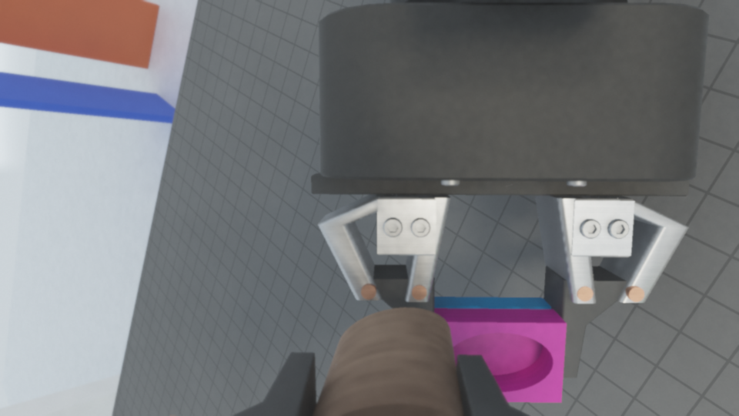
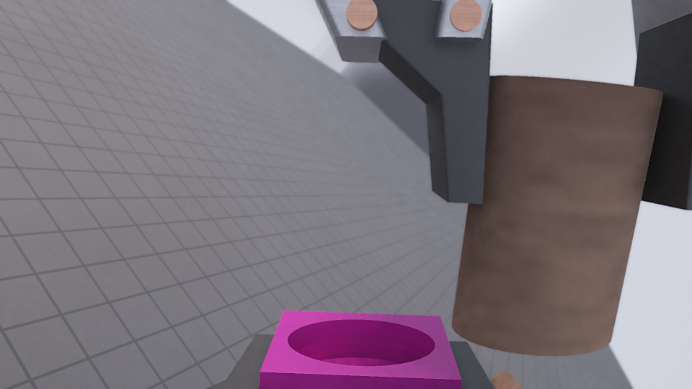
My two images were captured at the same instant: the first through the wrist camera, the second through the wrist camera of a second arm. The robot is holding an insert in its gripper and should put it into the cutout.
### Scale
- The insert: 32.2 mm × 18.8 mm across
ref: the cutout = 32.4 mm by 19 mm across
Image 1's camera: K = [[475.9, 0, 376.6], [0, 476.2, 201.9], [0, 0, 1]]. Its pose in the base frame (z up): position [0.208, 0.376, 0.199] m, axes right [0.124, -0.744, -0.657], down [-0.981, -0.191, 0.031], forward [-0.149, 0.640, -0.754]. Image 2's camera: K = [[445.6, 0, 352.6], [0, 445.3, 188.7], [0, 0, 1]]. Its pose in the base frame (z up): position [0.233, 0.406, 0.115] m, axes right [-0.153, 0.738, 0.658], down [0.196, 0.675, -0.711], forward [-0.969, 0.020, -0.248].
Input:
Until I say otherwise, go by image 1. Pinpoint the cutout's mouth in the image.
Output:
(499, 362)
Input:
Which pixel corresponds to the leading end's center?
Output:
(393, 341)
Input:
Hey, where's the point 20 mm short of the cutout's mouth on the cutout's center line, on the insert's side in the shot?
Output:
(517, 399)
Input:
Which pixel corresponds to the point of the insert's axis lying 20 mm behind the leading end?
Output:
(389, 380)
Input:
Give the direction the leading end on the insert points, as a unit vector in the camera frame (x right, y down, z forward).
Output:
[0.08, -0.17, 0.98]
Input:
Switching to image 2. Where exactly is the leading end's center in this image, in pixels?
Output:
(532, 328)
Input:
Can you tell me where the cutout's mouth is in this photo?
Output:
(361, 340)
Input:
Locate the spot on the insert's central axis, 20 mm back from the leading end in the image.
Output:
(550, 225)
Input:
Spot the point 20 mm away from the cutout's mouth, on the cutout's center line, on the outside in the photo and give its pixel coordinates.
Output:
(363, 254)
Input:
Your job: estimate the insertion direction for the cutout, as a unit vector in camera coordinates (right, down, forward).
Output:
[-0.02, 0.98, 0.20]
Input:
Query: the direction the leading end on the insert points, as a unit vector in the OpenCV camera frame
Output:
[-0.09, 0.98, 0.18]
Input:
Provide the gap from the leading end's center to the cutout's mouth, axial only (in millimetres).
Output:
10.4
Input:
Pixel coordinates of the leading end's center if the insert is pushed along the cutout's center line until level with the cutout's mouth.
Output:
(526, 377)
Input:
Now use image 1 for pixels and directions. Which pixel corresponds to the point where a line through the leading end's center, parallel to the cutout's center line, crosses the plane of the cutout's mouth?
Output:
(392, 326)
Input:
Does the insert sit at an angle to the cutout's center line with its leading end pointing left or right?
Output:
Right
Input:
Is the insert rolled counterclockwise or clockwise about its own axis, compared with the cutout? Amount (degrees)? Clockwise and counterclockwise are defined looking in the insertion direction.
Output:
16° counterclockwise
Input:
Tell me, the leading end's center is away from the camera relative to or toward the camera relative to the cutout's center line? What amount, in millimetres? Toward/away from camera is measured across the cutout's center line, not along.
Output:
19.9 mm toward
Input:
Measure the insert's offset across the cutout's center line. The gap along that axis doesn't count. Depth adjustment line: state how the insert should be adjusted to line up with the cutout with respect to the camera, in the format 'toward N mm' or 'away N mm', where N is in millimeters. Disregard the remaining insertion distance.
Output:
away 19.9 mm
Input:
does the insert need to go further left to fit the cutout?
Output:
no
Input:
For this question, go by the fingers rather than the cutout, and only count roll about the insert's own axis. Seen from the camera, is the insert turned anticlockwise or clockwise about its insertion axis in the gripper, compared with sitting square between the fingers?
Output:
Anticlockwise
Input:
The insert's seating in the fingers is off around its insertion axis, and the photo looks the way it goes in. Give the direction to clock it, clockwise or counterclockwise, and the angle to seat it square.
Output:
clockwise, 16°
